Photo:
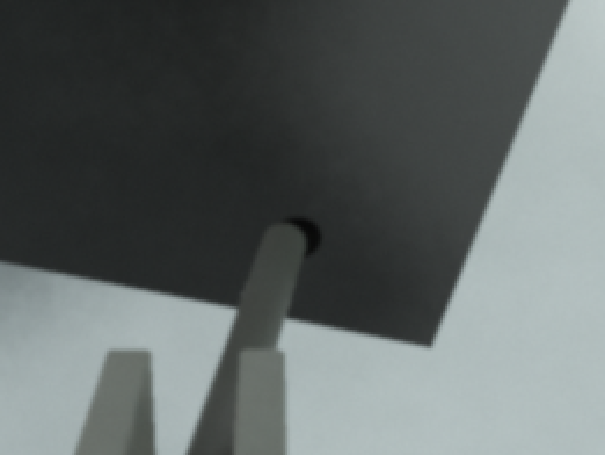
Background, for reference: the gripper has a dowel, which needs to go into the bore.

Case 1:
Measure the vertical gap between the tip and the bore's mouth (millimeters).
10
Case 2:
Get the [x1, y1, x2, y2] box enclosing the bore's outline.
[273, 216, 321, 258]
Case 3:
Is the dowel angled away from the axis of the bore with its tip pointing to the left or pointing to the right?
Right
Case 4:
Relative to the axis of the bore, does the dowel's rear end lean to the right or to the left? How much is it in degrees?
9 degrees left
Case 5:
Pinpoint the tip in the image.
(284, 241)
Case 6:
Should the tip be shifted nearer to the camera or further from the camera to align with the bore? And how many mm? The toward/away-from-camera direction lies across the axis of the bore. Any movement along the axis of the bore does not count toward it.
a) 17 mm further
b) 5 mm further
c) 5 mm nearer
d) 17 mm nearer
b
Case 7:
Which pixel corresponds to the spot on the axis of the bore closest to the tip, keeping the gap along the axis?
(299, 278)
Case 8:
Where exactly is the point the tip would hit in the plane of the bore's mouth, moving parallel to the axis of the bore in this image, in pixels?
(283, 202)
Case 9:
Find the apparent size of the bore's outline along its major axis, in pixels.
48
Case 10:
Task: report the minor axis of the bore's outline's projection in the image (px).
41
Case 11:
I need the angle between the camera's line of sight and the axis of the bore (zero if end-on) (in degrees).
30
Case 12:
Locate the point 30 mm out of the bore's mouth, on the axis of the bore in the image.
(304, 387)
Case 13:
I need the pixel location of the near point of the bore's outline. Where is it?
(297, 216)
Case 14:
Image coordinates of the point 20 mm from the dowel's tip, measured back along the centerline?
(255, 334)
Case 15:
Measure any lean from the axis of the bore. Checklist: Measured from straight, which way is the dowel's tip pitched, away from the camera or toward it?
The tip is pitched 3° away from the camera.
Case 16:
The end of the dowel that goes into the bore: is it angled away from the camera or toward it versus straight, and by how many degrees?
Away from the camera, 3°
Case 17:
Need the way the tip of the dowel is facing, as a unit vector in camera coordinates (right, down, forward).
[0.14, -0.46, 0.88]
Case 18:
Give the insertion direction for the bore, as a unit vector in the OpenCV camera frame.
[-0.01, -0.51, 0.86]
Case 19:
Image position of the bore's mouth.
(297, 237)
